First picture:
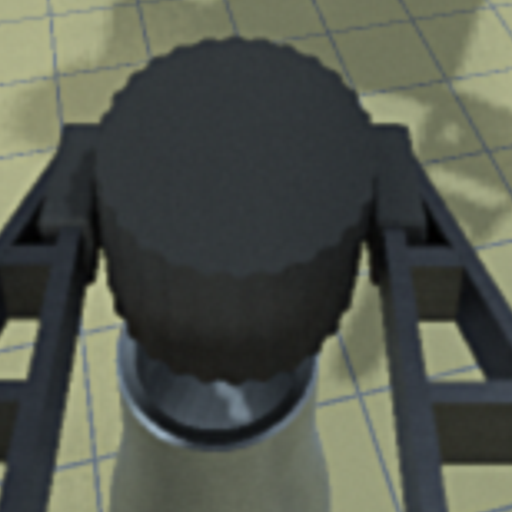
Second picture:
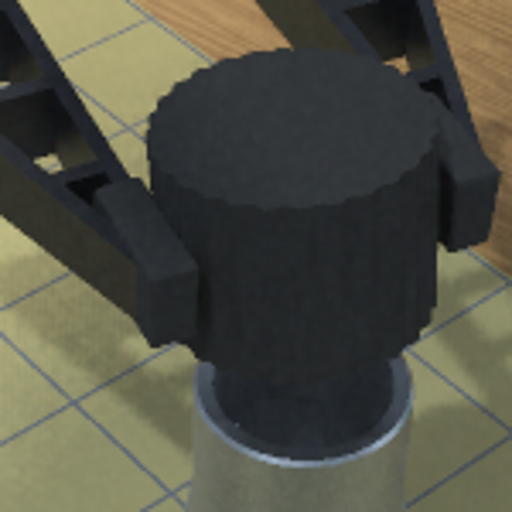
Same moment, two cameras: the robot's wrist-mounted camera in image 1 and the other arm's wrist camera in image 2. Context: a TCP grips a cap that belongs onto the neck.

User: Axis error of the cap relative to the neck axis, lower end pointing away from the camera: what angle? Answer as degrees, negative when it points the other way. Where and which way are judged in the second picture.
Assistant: -5

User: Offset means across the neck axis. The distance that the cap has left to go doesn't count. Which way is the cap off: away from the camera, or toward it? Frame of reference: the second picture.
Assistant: toward

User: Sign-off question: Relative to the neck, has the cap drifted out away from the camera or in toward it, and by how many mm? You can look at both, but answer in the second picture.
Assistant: In toward the camera, 2.7 mm

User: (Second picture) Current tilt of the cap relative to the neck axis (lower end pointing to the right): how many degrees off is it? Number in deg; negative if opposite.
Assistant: +5

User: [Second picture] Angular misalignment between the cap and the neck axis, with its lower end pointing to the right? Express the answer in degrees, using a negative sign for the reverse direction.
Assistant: +5
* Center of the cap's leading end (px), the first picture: (232, 256)
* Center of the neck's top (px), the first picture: (218, 344)
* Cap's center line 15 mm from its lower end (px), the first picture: (234, 201)
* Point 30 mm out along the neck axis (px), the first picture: (216, 224)
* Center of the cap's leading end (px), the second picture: (300, 295)
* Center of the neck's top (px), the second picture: (303, 381)
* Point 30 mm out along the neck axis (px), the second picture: (311, 230)
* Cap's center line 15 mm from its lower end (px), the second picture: (295, 209)
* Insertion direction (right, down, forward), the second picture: [-0.03, 0.70, 0.72]
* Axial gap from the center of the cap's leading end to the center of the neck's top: 20.1 mm
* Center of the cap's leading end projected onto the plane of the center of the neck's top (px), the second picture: (295, 393)
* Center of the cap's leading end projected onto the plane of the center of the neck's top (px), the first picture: (232, 334)

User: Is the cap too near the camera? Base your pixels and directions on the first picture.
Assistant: No

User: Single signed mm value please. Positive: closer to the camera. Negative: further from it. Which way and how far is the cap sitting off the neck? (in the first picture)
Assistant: -1.7
